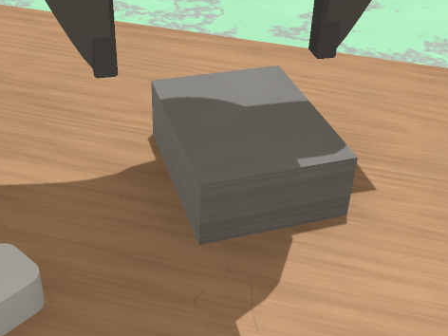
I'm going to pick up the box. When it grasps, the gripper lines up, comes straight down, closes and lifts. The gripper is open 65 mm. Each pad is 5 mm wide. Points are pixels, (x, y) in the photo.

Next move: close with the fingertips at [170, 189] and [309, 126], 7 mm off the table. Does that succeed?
Yes
